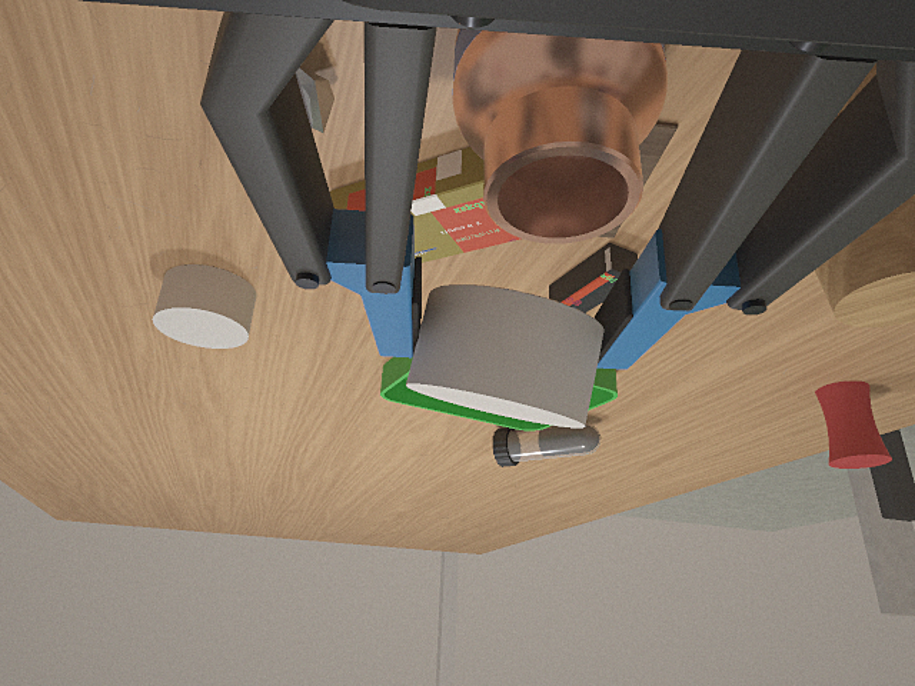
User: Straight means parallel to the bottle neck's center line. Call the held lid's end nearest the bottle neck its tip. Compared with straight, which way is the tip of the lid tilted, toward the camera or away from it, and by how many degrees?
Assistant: Toward the camera, 14°
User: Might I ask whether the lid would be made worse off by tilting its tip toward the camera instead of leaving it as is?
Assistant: Yes
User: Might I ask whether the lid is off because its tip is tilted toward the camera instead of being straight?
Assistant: Yes
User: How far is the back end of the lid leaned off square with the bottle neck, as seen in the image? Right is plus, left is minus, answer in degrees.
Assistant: -13°
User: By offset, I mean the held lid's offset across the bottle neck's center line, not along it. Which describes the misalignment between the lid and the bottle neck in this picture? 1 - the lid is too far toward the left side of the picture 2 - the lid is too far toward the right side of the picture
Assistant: 1
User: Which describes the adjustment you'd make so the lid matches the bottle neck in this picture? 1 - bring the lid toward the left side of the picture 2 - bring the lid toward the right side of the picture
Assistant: 2
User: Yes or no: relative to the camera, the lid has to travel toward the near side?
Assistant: Yes
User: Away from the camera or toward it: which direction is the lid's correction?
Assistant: Toward the camera.
